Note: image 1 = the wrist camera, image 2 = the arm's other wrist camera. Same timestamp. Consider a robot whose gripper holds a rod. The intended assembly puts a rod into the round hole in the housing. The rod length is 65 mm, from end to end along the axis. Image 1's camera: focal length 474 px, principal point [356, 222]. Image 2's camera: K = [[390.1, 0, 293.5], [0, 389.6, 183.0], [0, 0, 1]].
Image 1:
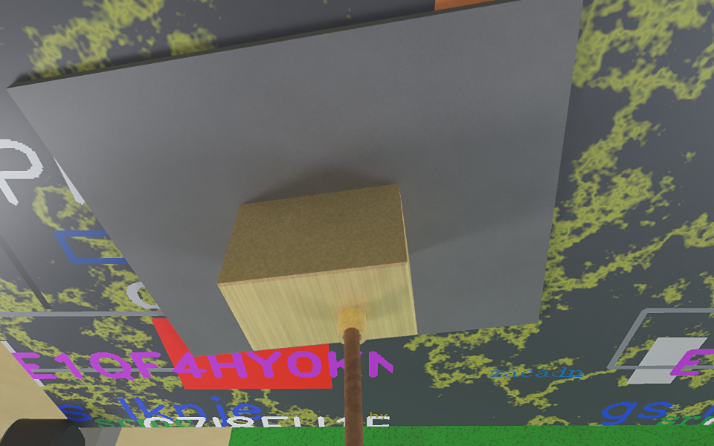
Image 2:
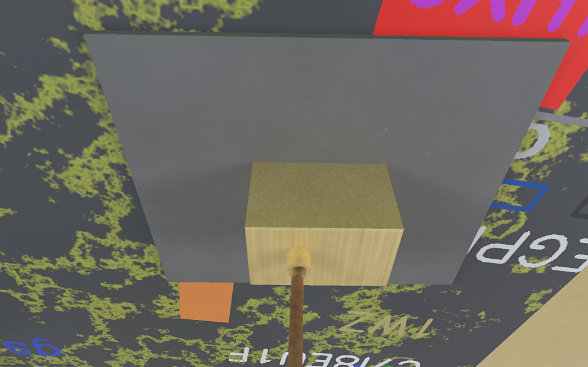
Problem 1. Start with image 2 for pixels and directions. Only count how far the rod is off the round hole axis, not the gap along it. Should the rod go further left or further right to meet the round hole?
right
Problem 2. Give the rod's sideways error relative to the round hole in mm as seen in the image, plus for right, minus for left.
-0.6 mm
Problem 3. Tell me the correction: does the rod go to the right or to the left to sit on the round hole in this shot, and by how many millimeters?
To the right, 0.6 millimeters
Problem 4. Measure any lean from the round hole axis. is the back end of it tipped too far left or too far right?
left
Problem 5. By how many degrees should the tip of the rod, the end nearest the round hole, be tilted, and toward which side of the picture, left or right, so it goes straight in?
2° to the left
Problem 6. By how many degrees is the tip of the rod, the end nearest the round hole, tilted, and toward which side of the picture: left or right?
2° to the right
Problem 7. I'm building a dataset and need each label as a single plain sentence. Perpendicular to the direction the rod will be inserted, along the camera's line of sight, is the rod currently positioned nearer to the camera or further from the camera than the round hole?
It is positioned further from the camera.
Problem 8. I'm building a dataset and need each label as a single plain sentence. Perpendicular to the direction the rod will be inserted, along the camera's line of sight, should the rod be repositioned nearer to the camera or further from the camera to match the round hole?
It should be repositioned nearer to the camera.
